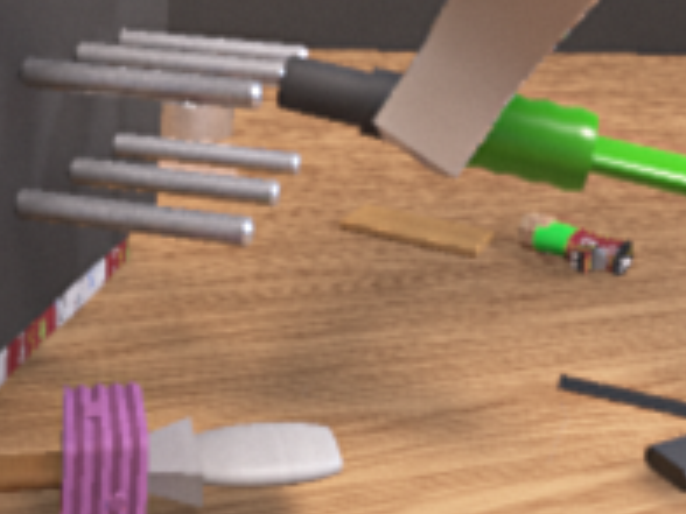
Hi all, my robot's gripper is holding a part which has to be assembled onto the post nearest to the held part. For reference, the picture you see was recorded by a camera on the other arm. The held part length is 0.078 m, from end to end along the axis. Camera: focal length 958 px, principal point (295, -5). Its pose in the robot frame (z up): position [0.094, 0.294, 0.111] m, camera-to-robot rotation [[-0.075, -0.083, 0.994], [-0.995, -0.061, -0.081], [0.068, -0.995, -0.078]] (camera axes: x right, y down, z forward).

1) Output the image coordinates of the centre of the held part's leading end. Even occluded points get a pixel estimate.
(285, 81)
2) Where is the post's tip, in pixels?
(260, 95)
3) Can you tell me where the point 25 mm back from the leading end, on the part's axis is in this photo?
(408, 110)
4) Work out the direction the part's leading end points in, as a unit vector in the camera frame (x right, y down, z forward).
[-0.95, -0.21, 0.22]
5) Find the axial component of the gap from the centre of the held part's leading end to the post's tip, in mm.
5
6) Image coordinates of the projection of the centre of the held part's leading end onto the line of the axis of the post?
(284, 98)
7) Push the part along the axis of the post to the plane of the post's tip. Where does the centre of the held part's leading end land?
(260, 78)
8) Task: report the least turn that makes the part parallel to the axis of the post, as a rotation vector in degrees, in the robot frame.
[-7, 2, 4]
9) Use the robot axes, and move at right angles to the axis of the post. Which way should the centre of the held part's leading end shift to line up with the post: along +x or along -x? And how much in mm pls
Unclear from this view: probably between 5 mm -x and 7 mm +x. I'd look again from closer, or from another side.
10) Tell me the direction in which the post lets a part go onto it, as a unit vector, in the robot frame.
[0.25, 0.97, 0.00]
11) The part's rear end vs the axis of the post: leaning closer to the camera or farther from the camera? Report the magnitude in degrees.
2 degrees closer
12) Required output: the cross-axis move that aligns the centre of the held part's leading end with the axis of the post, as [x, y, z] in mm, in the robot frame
[1.1, -0.3, -3.6]
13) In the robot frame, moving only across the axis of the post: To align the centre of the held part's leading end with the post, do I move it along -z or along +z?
-z
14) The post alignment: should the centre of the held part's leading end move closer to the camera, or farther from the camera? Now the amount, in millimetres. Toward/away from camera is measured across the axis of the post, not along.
Unclear from this view: somewhere between 12 mm closer and 4 mm farther. I'd look again from closer, or from another side.
